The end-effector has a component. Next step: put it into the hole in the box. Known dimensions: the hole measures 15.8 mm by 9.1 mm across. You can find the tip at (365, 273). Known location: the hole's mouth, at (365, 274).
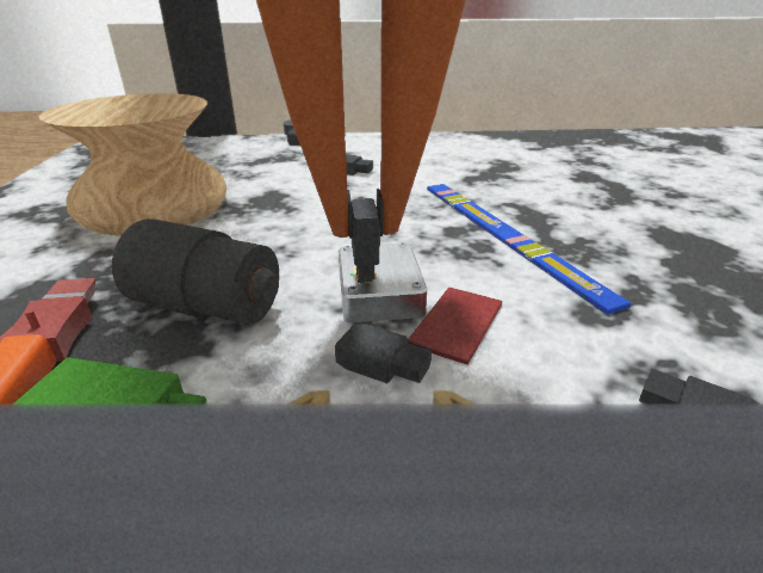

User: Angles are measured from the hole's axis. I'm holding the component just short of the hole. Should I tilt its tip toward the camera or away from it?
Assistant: Toward the camera.
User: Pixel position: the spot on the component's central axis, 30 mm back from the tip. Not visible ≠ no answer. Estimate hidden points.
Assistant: (364, 225)
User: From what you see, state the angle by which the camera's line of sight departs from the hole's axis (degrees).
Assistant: 59.8°
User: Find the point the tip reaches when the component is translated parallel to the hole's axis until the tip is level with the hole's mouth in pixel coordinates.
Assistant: (365, 275)
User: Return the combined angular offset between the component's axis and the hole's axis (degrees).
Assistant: 7.7°
